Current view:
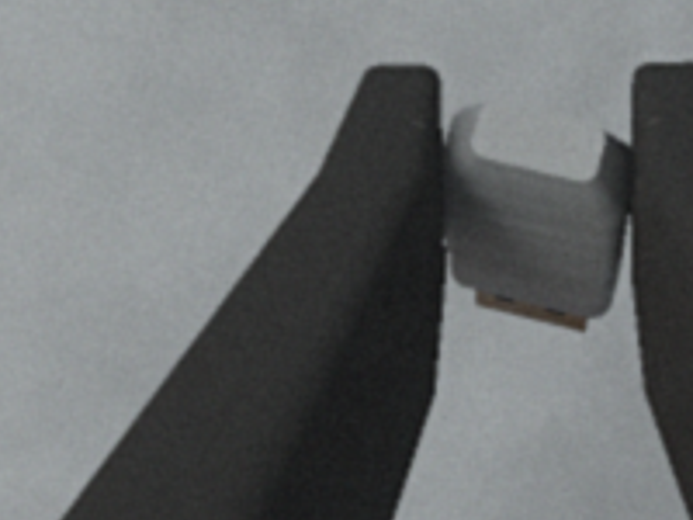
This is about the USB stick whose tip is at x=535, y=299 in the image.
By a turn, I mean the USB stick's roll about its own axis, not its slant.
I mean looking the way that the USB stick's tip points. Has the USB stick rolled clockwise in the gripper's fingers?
Yes
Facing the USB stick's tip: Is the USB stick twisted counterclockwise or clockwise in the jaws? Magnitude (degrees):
Counterclockwise, 15 degrees
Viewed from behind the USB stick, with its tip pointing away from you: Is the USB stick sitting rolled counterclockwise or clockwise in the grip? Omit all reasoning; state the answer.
Clockwise
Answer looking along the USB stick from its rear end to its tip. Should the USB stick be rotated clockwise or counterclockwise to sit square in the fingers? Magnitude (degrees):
Counterclockwise, 15 degrees
